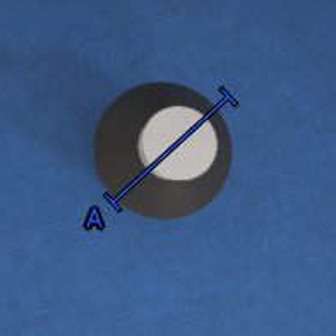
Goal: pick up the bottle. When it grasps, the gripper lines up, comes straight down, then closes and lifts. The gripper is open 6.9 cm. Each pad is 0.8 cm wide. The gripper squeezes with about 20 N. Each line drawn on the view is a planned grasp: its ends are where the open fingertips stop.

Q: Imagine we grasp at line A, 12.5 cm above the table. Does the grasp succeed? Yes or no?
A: Yes
